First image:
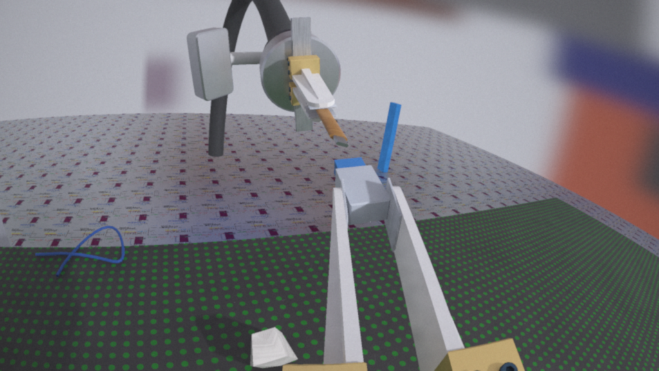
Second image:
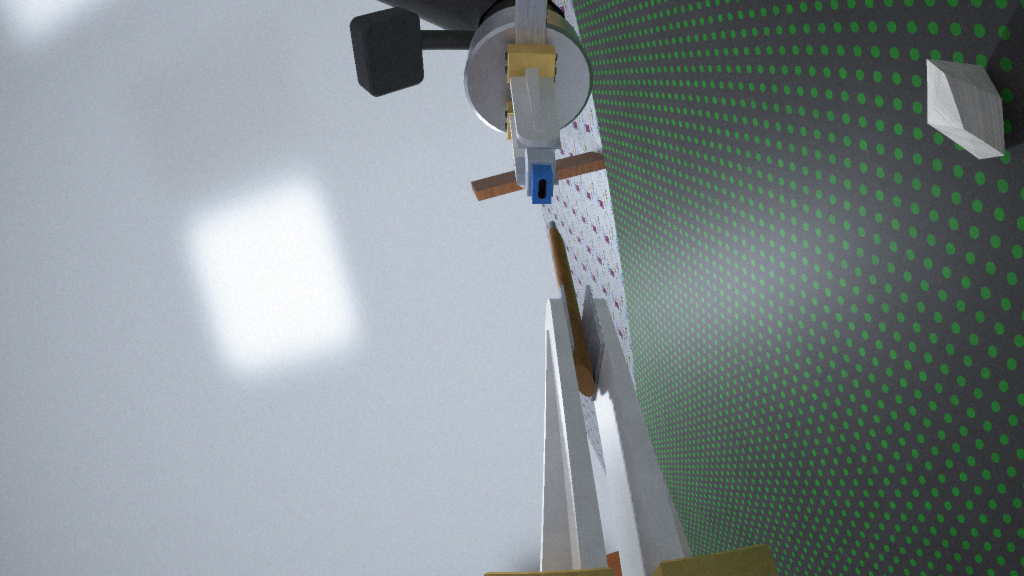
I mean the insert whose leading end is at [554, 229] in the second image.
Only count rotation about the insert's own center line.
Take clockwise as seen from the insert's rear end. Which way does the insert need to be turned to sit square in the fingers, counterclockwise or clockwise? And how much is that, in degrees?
22° clockwise
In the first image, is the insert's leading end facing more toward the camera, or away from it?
toward
